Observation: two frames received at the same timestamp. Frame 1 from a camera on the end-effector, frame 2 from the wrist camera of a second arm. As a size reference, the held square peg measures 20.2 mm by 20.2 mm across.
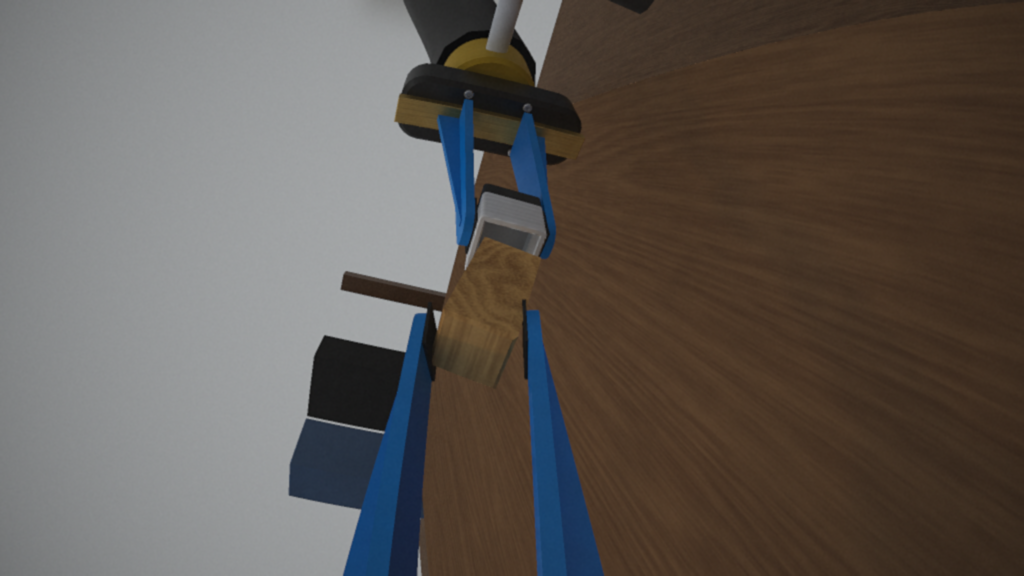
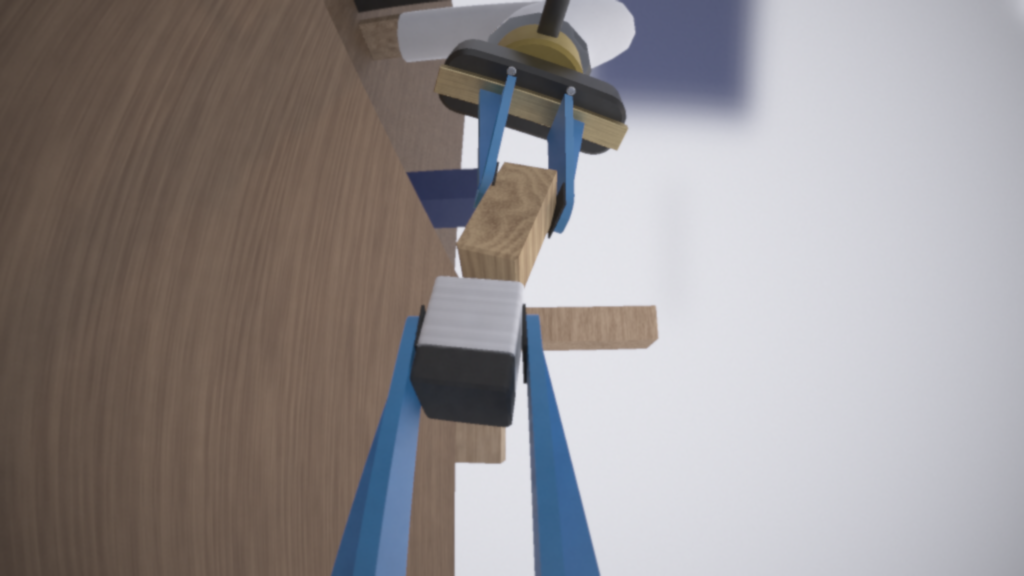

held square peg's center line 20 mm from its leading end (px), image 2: (508, 231)
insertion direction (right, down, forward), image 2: [-0.12, 0.77, -0.62]

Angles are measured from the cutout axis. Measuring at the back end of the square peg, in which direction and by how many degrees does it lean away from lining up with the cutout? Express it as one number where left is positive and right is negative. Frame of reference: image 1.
+11.4°

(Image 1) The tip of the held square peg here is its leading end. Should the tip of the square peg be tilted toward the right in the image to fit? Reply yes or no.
no

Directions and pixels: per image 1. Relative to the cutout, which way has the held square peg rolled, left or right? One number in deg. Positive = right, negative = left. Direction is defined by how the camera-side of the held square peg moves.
0.6
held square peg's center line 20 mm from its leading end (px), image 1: (491, 300)
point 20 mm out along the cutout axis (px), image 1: (504, 282)
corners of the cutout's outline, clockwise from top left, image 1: (485, 222), (539, 236), (522, 281), (471, 268)
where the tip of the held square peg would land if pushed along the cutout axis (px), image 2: (482, 305)
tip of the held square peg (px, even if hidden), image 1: (504, 270)
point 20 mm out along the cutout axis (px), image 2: (491, 256)
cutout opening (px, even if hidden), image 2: (482, 305)
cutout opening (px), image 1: (504, 252)

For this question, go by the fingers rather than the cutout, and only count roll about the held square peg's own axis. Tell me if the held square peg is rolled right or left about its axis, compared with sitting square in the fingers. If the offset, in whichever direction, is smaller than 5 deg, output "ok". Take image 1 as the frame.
right
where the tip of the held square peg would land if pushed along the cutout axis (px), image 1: (504, 252)
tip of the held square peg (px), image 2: (488, 274)

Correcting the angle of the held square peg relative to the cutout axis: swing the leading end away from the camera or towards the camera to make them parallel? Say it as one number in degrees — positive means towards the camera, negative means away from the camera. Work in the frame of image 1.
3.2

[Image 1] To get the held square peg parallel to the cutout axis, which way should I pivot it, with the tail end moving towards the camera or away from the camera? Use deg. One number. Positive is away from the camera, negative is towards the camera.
3.2
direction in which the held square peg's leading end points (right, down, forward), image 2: [-0.32, 0.74, -0.59]

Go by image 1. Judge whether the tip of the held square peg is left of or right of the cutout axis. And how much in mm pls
0.0 mm
